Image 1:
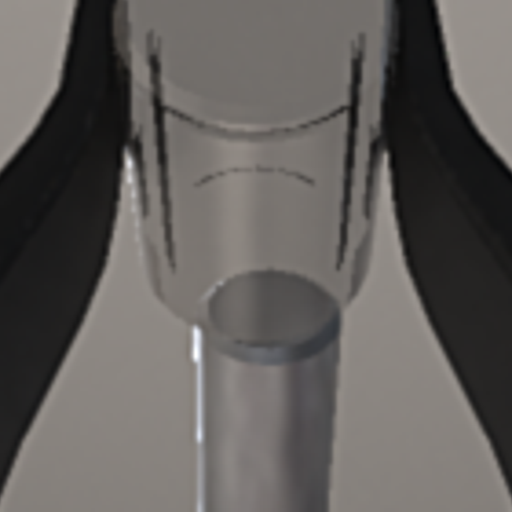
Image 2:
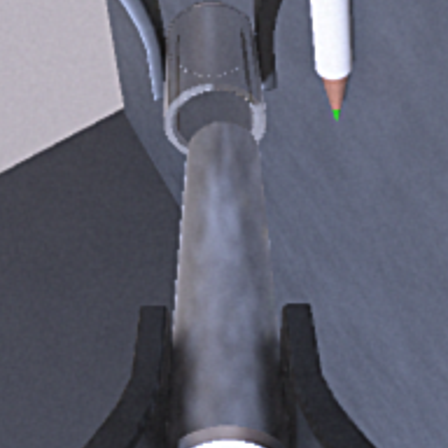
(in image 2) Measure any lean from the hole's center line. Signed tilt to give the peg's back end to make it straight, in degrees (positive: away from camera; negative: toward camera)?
+17°
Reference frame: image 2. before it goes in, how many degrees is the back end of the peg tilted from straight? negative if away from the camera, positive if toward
+17°
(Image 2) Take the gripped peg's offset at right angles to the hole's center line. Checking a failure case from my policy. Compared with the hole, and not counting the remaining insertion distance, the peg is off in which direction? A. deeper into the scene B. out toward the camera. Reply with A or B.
B
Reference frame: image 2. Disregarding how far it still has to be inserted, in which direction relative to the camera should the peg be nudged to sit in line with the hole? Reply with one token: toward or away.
away
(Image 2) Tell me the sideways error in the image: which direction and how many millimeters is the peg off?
Right, 1.5 mm
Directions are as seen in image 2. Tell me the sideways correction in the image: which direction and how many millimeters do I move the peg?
Left, 1.5 mm
